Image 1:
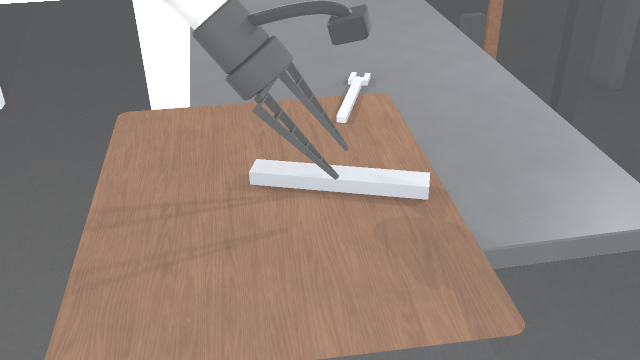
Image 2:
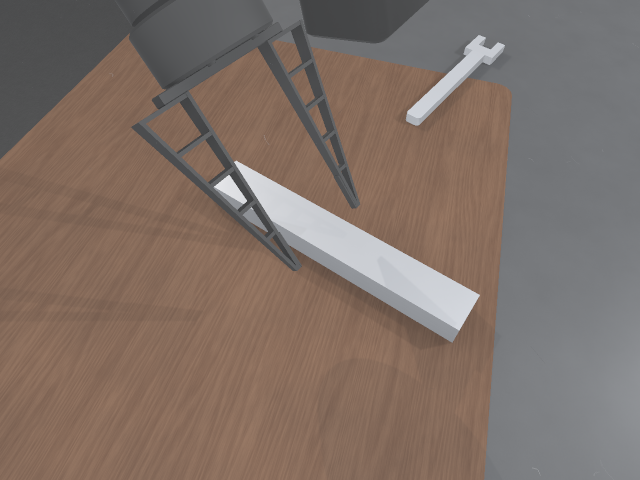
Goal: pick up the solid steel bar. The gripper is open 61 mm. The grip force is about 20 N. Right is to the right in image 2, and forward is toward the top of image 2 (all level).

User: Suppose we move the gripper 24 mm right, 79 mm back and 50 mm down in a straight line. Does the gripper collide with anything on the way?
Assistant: Yes
